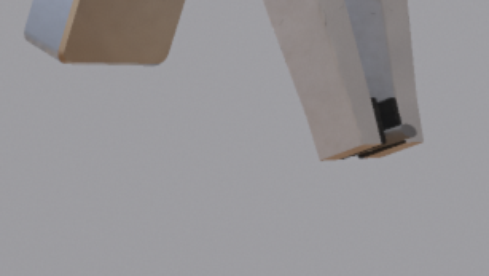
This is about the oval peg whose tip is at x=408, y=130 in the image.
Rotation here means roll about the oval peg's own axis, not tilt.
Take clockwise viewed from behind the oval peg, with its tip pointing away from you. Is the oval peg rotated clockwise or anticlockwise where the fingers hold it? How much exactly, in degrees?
12° anticlockwise
